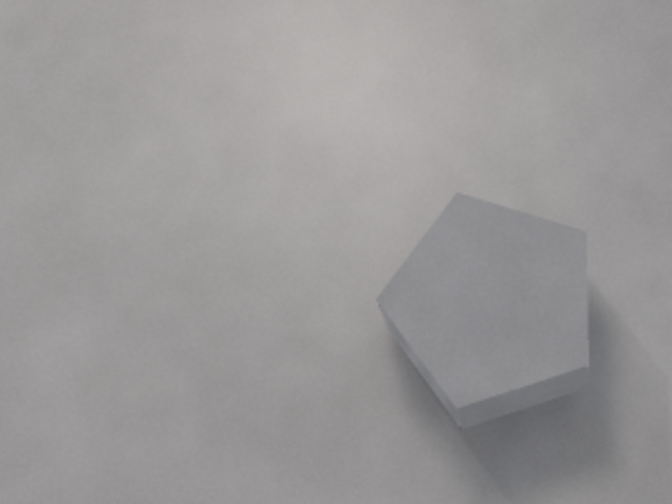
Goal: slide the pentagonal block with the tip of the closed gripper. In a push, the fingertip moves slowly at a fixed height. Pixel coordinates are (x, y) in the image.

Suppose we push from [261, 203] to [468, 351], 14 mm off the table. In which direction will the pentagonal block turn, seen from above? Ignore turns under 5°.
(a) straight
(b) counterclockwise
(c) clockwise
b
